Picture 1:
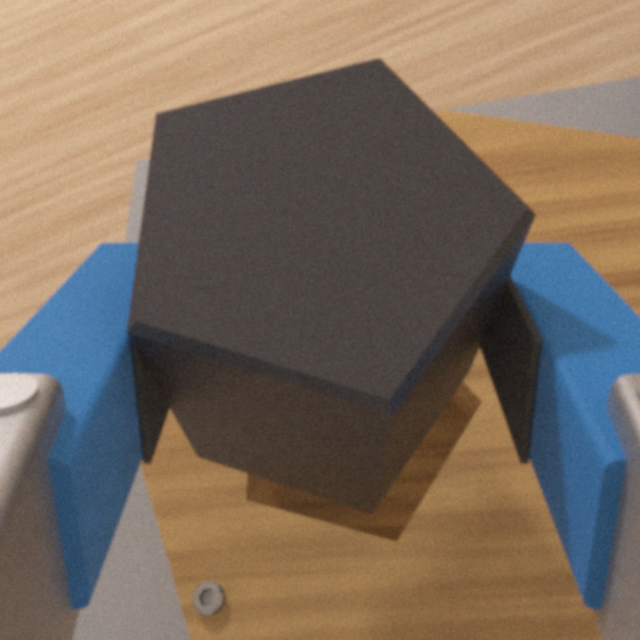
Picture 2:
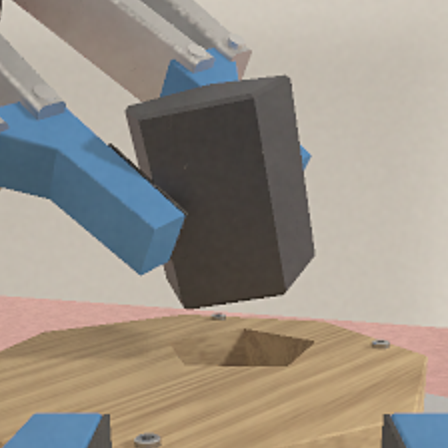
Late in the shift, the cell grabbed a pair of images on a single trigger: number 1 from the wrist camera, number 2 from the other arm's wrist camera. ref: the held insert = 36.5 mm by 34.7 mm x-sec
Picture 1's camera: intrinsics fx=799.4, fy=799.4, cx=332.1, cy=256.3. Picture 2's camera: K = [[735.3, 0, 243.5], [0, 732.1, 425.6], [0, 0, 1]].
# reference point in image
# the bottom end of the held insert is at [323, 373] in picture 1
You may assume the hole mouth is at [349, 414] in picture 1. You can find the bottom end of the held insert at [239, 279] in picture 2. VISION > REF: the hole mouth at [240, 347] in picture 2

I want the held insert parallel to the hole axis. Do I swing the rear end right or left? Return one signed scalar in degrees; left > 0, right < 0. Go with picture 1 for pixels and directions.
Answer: 14
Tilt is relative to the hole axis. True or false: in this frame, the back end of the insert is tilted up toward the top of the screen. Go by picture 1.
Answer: False
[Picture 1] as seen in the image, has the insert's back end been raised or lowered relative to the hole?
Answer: it's been lowered.
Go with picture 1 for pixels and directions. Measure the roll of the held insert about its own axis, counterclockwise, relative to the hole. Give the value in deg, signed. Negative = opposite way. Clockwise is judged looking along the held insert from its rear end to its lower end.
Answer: -1
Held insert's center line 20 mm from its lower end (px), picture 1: [321, 309]
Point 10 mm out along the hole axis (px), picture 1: [334, 390]
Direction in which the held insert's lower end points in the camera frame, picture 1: [0.00, 0.48, 0.88]
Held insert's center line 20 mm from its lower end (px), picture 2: [222, 194]
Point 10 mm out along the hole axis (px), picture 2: [239, 306]
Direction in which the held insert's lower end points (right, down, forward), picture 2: [0.18, 0.85, 0.50]
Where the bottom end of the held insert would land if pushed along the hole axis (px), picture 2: [240, 347]
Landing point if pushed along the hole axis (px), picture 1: [350, 413]
